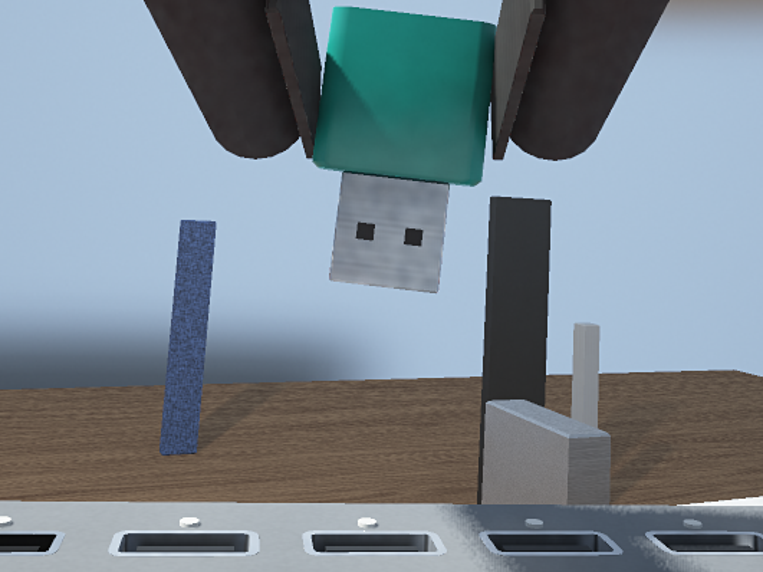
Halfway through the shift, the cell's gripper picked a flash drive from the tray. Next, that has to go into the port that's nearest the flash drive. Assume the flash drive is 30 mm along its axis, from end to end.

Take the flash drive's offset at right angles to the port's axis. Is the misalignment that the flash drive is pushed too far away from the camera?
Yes

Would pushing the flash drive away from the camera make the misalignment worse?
Yes

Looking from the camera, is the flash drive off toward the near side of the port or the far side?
Far side

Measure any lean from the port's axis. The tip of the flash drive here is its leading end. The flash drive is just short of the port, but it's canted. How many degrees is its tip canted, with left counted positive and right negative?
+3°

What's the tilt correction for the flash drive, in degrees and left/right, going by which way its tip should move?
3° right

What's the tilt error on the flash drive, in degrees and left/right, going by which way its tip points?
3° left
